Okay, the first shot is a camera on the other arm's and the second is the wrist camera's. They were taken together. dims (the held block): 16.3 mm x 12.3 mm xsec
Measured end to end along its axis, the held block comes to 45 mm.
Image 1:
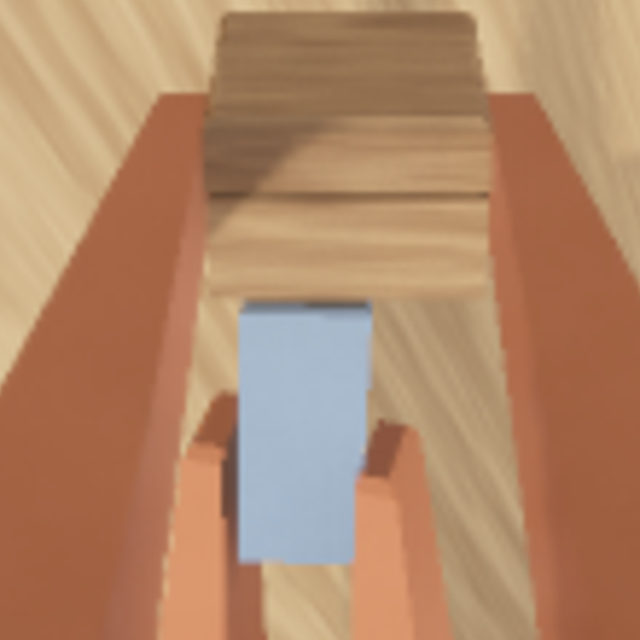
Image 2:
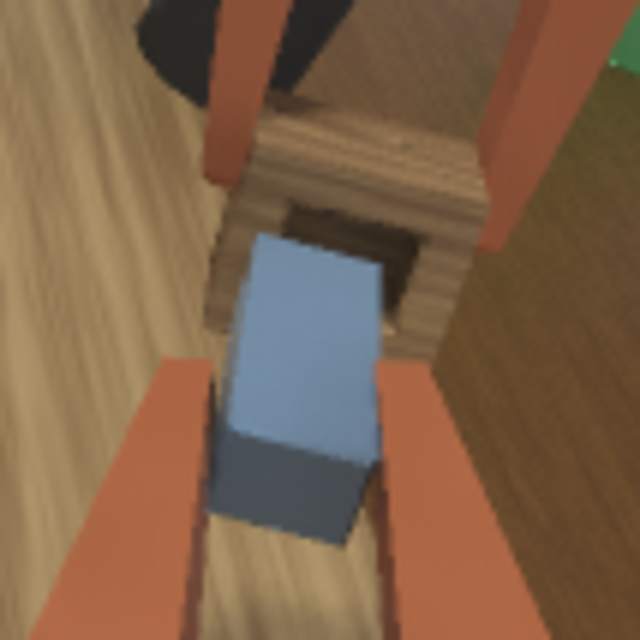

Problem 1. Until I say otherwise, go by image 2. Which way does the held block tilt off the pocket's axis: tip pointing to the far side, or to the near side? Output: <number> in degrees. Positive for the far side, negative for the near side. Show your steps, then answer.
If it were straight, the held block would be seen about 27° from end-on
It's seen about 29° from end-on
Its back end leans 29 - 27 = 2° to the far side, so its tip points to the near side
Answer: -2
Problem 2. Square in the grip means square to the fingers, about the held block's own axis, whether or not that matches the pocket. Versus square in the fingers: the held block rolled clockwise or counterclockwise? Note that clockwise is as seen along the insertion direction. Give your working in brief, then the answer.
Across its tip, its midline runs from [250, 271] to [361, 301]
Square in the fingers, that would run from [249, 284] to [363, 288]
So it's rolled about 15° clockwise
Answer: clockwise
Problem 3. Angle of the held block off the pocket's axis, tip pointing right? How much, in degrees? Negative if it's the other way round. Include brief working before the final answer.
Tip at [306, 286]
30 mm back along its center line: [294, 413]
If it were straight, that would be at [306, 406]
The difference has a component of 11.8 px left
At about 8.83 px/mm, that's 11.8 / 8.83 = 1.3 mm
Its back end leans asin(1.3 / 30) = 2° that way, so its tip points right
Answer: 2
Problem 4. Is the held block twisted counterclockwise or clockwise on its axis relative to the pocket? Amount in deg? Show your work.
Across its tip, its midline runs from [250, 271] to [361, 301]
Matched to the pocket, that would run from [251, 271] to [361, 301]
So it's rolled about 0°
Answer: 0°
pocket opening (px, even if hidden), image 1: [347, 229]
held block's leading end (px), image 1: [307, 278]
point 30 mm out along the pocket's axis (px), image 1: [347, 417]
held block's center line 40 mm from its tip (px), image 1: [300, 507]
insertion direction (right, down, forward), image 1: [0.00, -0.90, -0.44]
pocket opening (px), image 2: [343, 269]
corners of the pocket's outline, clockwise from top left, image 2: [291, 205], [424, 239], [392, 330], [263, 298]
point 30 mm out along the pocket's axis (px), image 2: [348, 382]
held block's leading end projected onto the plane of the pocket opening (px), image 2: [306, 260]
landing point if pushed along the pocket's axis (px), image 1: [306, 229]
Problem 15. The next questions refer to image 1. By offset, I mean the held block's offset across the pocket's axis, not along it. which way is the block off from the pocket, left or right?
left
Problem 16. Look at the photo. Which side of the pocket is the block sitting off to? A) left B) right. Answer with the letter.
A
